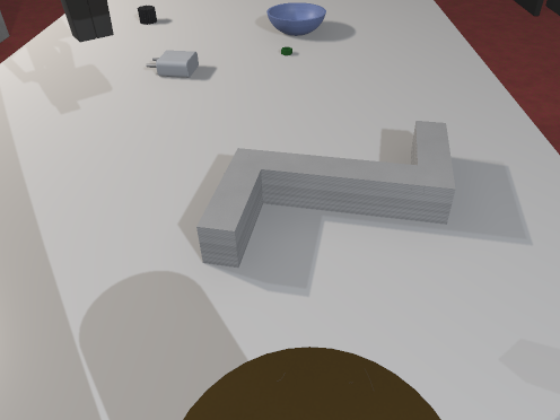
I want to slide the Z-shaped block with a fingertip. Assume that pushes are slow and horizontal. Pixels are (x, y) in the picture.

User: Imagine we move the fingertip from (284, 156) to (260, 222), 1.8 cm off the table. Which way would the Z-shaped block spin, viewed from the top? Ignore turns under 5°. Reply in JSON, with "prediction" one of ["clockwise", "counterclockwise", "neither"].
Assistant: {"prediction": "counterclockwise"}
